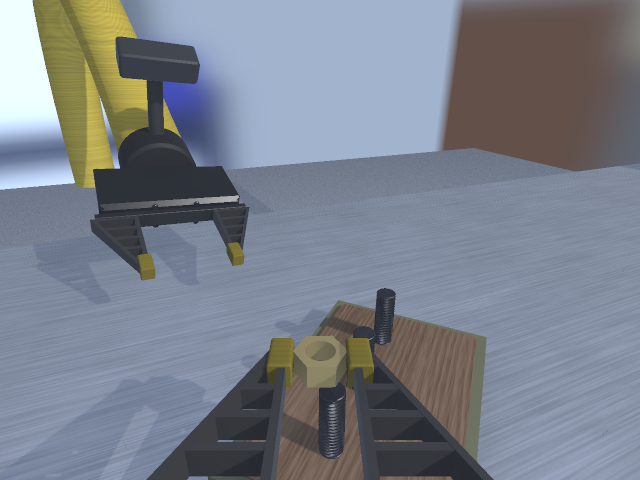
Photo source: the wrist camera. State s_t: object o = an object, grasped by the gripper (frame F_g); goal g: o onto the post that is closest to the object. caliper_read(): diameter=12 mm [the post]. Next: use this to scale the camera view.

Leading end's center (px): (319,370)
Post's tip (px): (332,390)
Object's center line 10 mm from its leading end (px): (320,350)
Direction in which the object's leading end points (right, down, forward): [-0.02, 0.93, 0.38]
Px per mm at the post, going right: 2.3

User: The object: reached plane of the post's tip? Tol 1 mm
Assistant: No
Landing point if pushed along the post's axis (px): (319,391)
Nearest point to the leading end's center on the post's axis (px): (332,369)

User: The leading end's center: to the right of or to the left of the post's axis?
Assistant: Left

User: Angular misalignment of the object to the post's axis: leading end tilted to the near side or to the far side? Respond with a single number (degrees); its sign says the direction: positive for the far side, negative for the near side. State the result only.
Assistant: -2.0

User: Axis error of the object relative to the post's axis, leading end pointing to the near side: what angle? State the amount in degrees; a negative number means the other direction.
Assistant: 2.0
